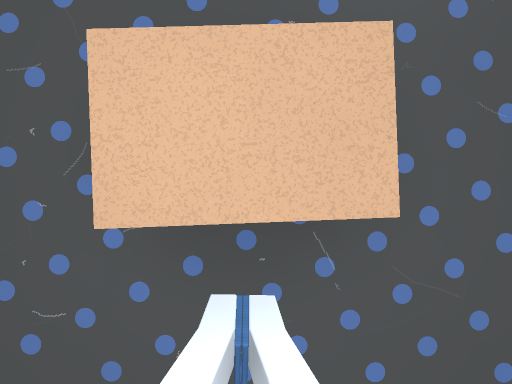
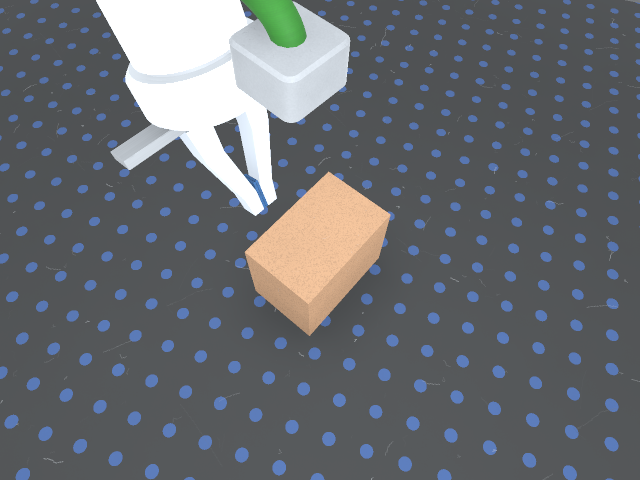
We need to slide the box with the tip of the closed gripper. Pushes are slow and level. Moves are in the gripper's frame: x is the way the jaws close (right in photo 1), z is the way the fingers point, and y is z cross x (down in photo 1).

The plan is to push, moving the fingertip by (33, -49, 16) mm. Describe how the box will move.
It slides, and turns counterclockwise by about 30° (seen from above).

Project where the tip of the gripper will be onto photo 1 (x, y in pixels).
(348, 153)

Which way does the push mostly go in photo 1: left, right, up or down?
up

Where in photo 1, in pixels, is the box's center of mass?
(244, 139)

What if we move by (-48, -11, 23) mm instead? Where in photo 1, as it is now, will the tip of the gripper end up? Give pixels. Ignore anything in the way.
(110, 245)

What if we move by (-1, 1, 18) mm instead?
(241, 285)
